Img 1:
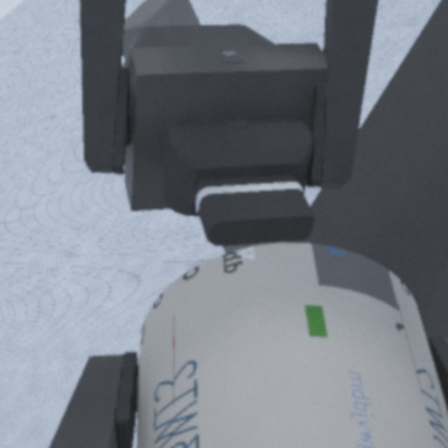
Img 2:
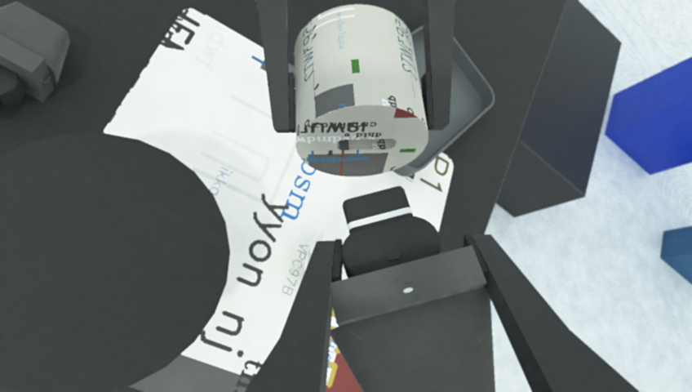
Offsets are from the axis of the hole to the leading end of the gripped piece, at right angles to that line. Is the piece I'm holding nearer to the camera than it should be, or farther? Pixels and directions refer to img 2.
It's nearer than it should be.
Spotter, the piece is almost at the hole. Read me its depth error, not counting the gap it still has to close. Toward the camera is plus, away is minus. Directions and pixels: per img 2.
+5.7 mm
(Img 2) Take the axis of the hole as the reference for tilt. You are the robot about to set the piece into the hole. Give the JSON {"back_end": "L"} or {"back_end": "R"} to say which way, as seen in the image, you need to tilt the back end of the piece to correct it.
{"back_end": "L"}
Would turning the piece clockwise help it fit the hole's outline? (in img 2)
Yes.
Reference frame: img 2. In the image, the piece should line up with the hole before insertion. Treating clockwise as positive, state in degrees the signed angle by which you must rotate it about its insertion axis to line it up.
+8.2°
